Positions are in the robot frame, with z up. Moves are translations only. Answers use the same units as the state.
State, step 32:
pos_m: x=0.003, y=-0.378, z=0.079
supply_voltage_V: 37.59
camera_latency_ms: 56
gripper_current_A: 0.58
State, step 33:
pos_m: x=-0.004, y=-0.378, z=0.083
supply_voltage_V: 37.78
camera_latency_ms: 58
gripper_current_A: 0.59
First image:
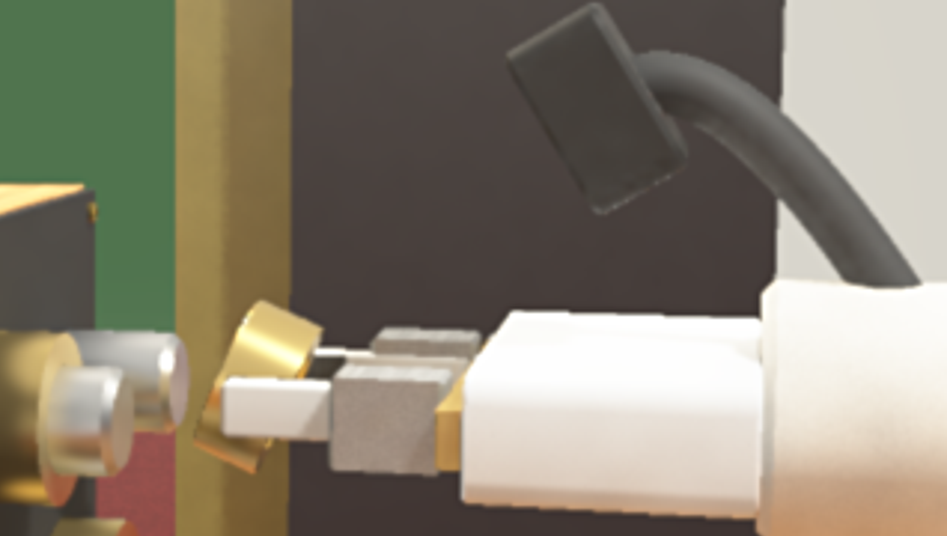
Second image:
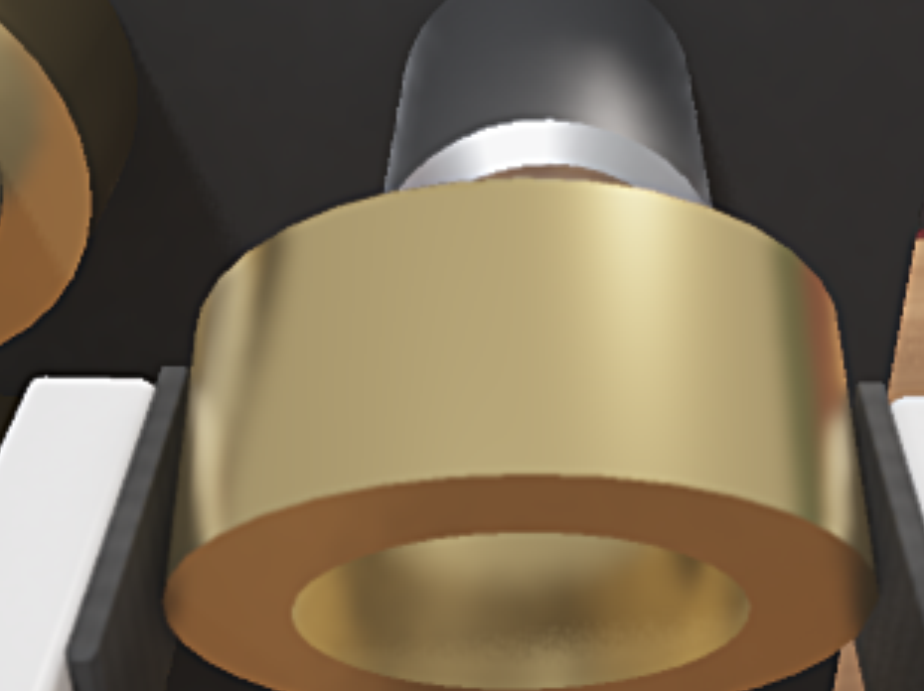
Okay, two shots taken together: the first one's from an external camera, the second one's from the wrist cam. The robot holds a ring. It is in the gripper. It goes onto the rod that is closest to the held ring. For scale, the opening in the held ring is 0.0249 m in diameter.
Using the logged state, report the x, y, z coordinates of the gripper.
x=-0.004, y=-0.378, z=0.083
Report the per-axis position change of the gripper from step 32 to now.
x=-0.007, y=0.000, z=0.004
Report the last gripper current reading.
0.59 A
